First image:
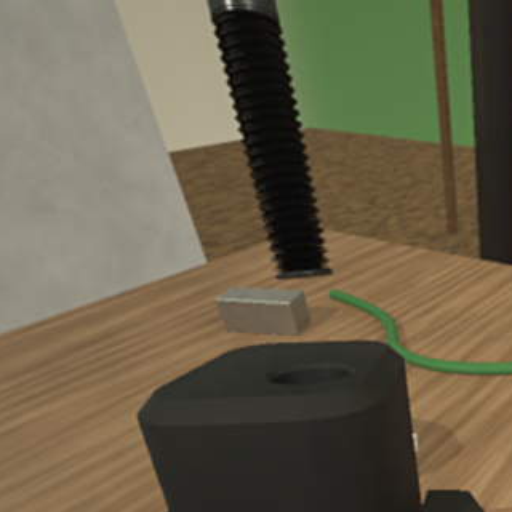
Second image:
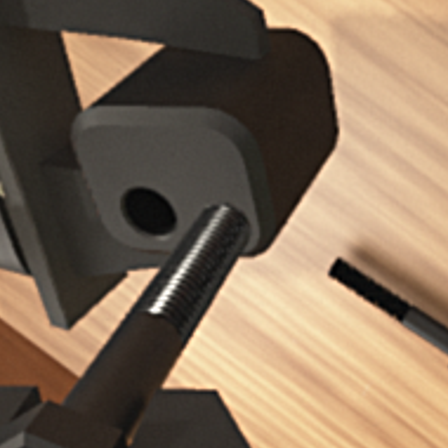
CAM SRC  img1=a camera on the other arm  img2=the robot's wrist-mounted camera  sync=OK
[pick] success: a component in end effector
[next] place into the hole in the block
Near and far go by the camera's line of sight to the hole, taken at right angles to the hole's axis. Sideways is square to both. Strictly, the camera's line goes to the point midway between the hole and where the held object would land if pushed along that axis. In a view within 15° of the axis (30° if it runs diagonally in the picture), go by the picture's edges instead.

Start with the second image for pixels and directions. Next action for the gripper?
Tilt the component's back end 8 deg away from the viewer, pivoting on its tip. Move the component 9.7 mm to the left and 16.1 mm away from the viewer. Then push it straight in.
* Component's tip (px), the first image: [304, 277]
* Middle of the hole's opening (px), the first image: [310, 372]
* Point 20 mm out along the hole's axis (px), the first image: [273, 180]
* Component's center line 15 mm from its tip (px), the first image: [277, 156]
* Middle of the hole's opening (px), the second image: [149, 214]
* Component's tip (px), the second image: [225, 226]
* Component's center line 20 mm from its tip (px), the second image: [178, 297]
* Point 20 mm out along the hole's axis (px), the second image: [85, 284]
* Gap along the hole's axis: 9.0 mm
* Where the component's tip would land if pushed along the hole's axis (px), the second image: [248, 195]
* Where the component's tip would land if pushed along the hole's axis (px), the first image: [316, 342]
